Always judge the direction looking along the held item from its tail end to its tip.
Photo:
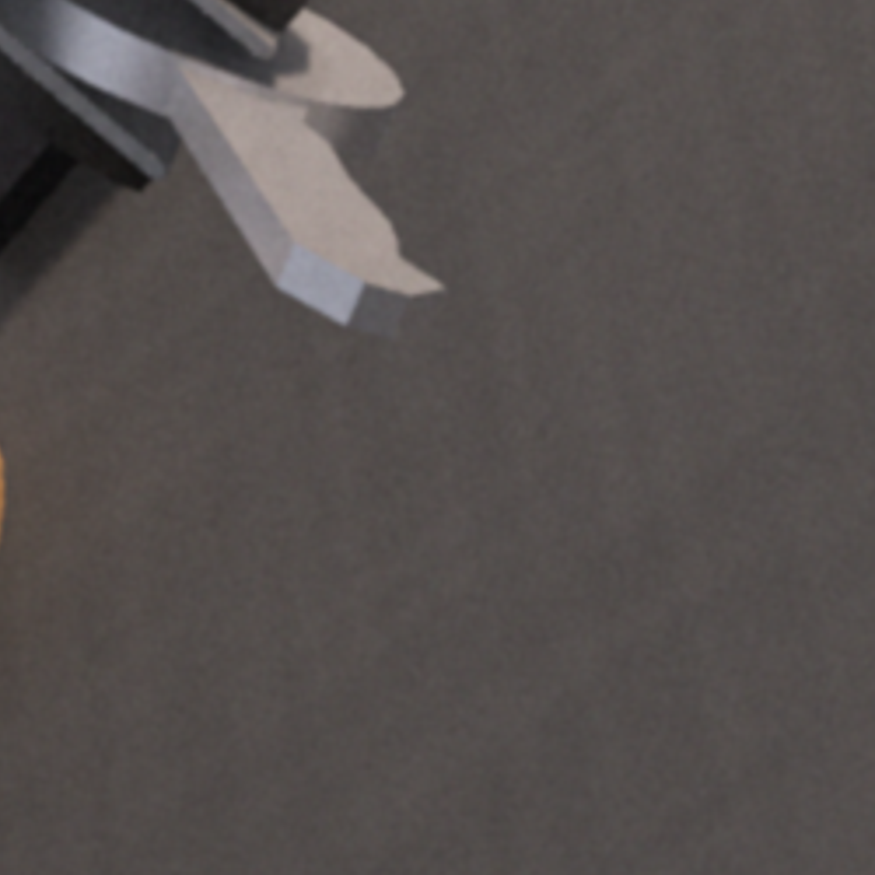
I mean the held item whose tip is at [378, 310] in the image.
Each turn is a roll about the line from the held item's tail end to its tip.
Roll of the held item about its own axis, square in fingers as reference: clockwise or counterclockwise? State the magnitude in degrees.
19 degrees clockwise

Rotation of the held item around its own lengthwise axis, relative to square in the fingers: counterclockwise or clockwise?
Clockwise
